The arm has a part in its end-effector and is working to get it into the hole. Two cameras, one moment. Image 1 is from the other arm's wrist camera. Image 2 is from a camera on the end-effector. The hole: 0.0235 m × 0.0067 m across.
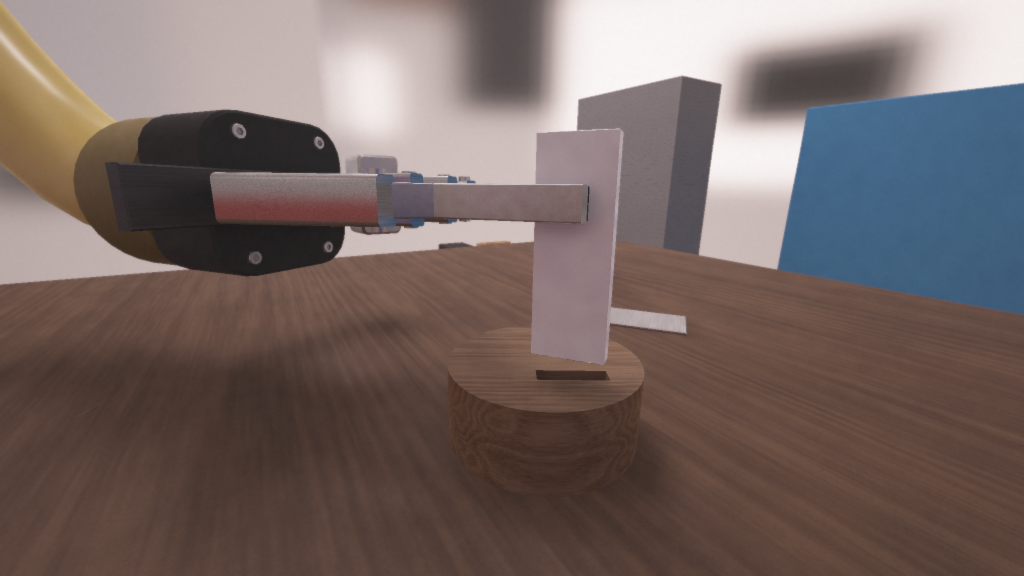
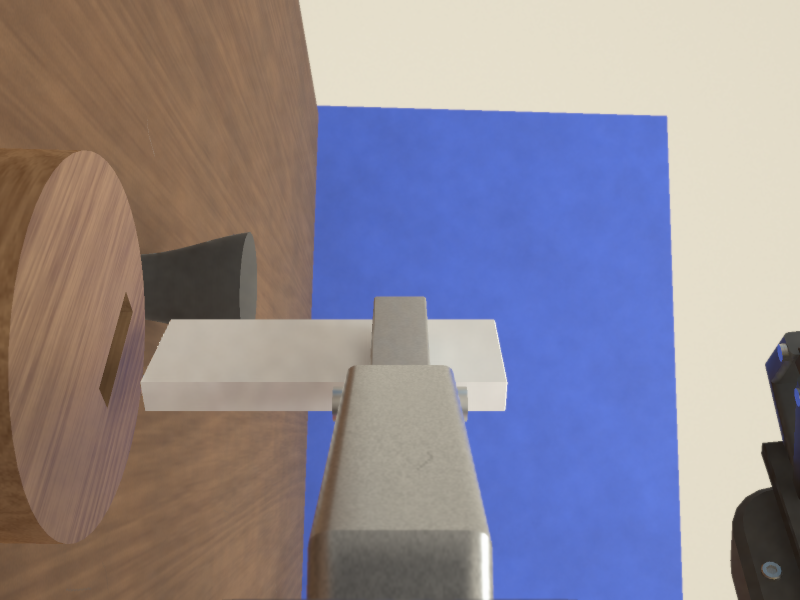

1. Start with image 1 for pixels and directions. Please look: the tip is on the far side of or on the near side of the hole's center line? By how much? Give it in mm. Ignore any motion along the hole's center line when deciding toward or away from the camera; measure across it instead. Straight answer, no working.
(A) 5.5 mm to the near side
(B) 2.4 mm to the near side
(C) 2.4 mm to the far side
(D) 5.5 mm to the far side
B
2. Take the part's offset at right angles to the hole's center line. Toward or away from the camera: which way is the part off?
Toward the camera
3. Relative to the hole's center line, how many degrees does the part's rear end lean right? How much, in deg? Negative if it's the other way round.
-0.4
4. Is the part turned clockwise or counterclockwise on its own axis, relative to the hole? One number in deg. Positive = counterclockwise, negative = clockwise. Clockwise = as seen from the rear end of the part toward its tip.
-21.9
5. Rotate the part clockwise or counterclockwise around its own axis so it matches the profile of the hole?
counterclockwise
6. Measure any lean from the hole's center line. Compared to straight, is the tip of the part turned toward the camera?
Yes
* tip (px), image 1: [568, 355]
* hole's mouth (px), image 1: [572, 375]
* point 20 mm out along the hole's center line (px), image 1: [575, 317]
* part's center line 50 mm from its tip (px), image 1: [576, 193]
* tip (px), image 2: [157, 362]
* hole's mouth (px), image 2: [116, 347]
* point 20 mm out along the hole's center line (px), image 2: [220, 350]
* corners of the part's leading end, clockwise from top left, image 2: [170, 319], [173, 345], [144, 410], [139, 382]
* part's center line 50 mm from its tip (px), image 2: [414, 362]
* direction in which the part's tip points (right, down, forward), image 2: [-1.00, 0.00, 0.00]
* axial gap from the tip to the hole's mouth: 7.8 mm
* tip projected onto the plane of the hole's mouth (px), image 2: [117, 361]
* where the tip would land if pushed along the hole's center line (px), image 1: [567, 378]
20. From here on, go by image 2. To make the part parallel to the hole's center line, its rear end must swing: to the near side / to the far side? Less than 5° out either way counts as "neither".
neither
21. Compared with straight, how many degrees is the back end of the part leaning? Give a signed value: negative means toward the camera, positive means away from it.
-1.7°
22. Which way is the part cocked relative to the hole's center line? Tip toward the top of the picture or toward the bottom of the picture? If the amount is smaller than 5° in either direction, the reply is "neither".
neither
